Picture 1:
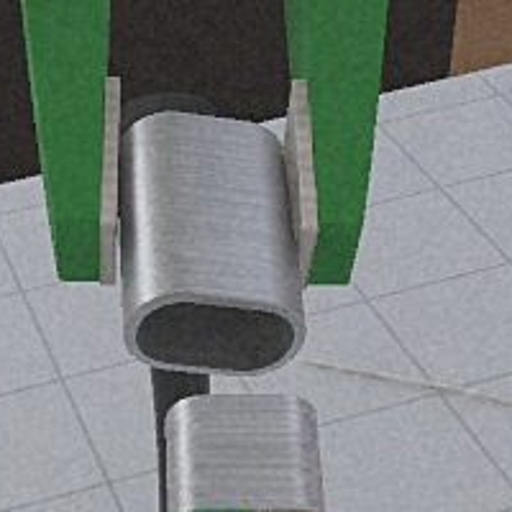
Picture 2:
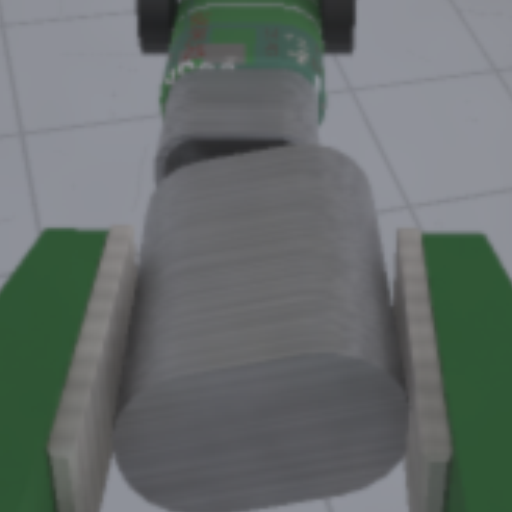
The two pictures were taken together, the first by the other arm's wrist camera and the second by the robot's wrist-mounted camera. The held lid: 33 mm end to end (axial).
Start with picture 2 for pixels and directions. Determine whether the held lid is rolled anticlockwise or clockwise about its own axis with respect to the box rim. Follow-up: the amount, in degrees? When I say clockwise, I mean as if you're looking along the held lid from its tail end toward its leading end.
anticlockwise, 11 deg

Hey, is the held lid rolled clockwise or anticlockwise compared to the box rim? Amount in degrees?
anticlockwise, 11 deg

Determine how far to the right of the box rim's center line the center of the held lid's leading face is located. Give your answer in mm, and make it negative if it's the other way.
+2.9

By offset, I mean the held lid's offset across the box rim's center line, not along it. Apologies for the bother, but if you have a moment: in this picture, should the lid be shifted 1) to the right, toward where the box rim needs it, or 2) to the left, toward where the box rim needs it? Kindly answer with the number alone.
2

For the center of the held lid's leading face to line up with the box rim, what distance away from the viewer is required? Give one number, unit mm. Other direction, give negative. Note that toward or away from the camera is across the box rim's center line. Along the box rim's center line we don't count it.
+2.4

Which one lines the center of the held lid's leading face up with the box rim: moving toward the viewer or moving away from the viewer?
away

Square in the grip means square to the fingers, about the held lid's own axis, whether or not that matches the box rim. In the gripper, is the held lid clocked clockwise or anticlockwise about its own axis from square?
anticlockwise
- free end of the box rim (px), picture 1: (240, 420)
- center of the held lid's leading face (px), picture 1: (215, 338)
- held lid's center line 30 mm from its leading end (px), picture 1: (201, 173)
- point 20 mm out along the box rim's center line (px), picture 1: (233, 301)
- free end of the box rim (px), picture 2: (237, 173)
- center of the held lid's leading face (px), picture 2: (260, 213)
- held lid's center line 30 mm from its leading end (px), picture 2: (262, 414)
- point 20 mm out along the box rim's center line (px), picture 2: (229, 277)
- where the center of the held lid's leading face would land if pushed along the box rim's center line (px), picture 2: (263, 157)
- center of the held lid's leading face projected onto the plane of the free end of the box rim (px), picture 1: (218, 410)

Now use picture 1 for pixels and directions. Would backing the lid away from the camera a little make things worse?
No

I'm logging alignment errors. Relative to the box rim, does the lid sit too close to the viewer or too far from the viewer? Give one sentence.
It sits too close to the viewer.

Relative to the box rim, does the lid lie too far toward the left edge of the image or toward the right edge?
It lies too far toward the left edge.

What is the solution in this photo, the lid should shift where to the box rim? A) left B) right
B
